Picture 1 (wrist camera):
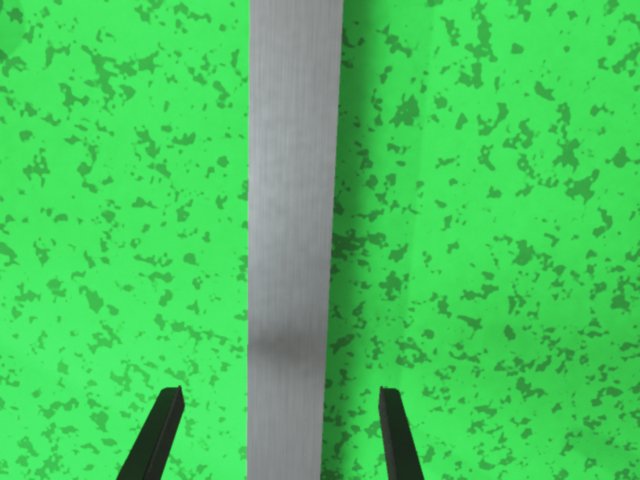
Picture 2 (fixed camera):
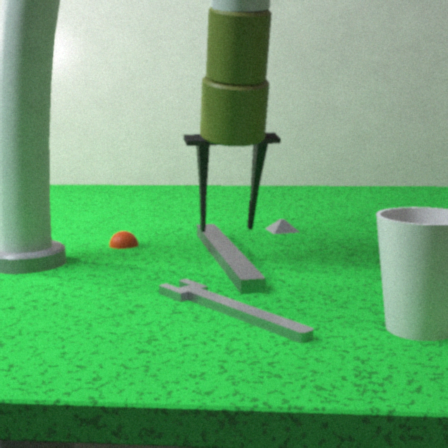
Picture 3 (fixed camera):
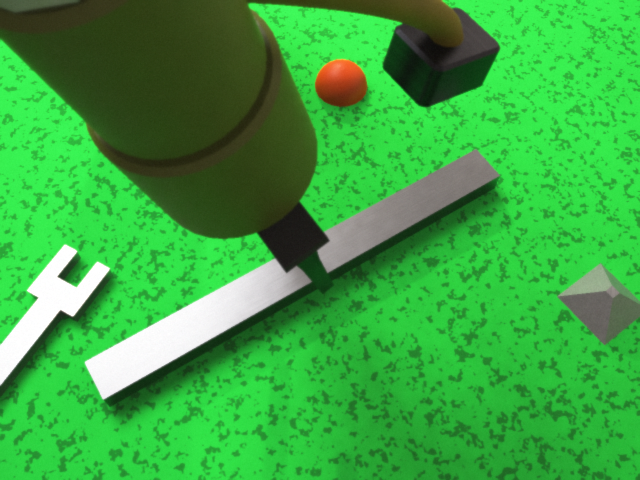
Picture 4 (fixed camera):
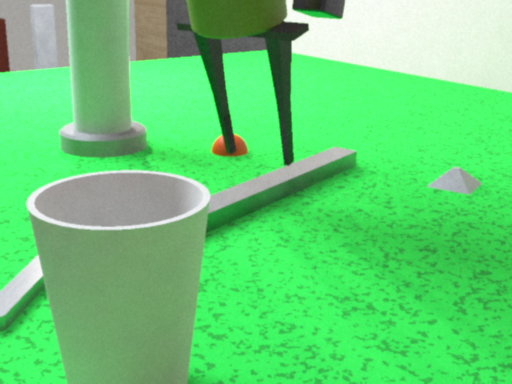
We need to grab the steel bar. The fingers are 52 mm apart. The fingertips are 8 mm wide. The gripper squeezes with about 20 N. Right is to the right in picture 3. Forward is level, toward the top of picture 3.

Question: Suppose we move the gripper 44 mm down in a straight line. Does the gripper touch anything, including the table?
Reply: Yes
